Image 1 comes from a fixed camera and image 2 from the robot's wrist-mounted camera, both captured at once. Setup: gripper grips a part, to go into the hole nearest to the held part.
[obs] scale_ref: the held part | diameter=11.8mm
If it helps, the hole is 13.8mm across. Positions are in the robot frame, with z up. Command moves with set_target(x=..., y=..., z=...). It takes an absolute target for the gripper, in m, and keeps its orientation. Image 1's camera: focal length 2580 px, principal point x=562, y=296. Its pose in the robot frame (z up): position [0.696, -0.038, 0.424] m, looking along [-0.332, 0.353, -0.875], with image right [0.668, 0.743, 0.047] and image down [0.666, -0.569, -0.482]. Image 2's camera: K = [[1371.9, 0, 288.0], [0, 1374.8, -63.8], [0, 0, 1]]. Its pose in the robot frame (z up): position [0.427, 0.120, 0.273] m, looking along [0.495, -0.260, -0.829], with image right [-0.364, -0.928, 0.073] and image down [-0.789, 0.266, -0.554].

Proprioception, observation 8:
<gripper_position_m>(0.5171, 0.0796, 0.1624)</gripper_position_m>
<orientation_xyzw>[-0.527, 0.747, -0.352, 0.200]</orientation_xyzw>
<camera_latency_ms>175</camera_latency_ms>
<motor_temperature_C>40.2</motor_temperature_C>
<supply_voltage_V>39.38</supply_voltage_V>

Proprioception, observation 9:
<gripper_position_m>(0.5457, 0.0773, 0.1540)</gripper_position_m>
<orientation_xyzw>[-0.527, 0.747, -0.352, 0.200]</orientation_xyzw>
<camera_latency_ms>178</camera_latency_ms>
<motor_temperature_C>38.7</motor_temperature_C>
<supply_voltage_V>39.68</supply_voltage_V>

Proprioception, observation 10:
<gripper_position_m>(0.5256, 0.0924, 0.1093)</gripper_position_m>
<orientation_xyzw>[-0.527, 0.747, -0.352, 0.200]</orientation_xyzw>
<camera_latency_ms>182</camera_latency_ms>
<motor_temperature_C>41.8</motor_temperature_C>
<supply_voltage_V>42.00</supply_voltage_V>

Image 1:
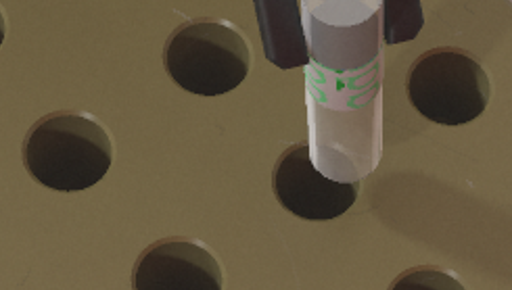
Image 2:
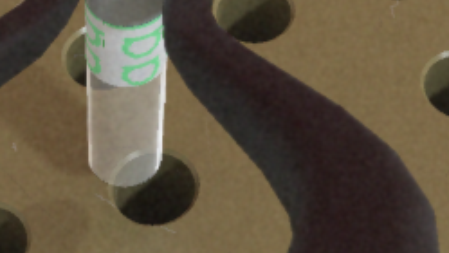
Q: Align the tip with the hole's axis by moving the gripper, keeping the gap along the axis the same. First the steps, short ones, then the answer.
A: Now at (0.5256, 0.0924, 0.1093)
Move by (-0.0016, -0.0039, 0.0002)
x: 0.5256 - 0.0016 = 0.5240
y: 0.0924 - 0.0039 = 0.0885
z: 0.1093 + 0.0002 = 0.1095
So: set_target(x=0.5240, y=0.0885, z=0.1095)
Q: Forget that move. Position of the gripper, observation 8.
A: (0.5171, 0.0796, 0.1624)
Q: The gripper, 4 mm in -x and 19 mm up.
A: set_target(x=0.5216, y=0.0924, z=0.1283)
